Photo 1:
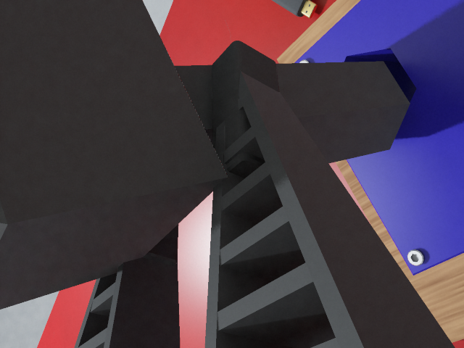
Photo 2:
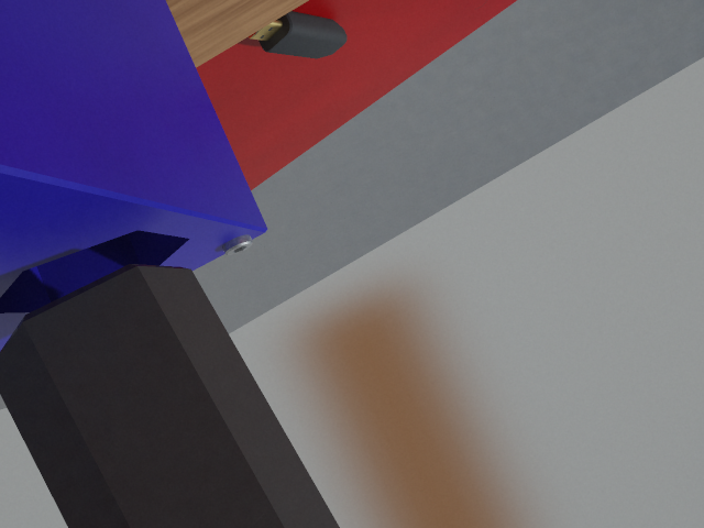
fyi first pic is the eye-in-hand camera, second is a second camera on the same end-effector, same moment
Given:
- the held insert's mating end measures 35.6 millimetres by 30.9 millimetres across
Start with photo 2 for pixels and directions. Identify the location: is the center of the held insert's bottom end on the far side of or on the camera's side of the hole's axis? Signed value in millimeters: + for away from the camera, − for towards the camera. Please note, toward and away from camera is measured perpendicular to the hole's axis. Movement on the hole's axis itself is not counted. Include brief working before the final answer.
Photo 2: tip at (91, 311), hole at (92, 274)
Photo 1: tip at (366, 107), hole at (369, 94)
Let g be the gap along the axis, d the offset away from photo 2's camera, and s the offset to the right in photo 2
s ≈ -2.4 mm
In photo 2 it looks 5.7 mm out along the axis: 0.96 g + 0.27 d = 5.7
In photo 1 it looks 5.0 mm across the axis (down is positive): -0.99 d + 0.1 s = 5.0
Solving: g = 7.4 mm, d = -5.3 mm
Final answer: -5.3
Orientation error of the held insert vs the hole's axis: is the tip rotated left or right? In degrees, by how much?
left, 6°
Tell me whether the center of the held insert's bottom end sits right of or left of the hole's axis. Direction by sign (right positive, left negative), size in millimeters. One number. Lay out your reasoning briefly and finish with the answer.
Tip at (91, 311), hole at (92, 274)
Gap along the axis ≈ 7.4 mm
Pushed straight in, it lands at (75, 272)
Its miss has a component of 15.0 px left
Scale that way ≈ 6.16 px/mm
Offset = 15.0 / 6.16 = 2.4 mm
Final answer: -2.4
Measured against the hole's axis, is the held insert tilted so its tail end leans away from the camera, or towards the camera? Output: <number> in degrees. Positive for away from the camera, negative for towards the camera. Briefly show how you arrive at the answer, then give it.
If it were straight, the held insert would be seen about 77° from end-on
It's seen about 74° from end-on
Its tail end leans 77 - 74 = 3° towards the camera, so its tip points away from the camera
Final answer: -3
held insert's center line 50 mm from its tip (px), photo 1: (271, 119)
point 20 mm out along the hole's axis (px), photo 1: (342, 93)
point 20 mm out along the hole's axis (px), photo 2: (134, 380)
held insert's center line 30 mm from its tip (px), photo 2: (177, 471)
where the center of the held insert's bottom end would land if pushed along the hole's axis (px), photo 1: (376, 107)
